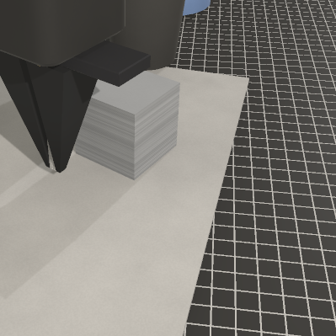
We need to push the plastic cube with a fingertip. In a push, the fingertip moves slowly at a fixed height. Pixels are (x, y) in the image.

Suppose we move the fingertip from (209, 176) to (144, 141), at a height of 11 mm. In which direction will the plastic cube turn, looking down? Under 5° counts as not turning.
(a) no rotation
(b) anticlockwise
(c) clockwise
a
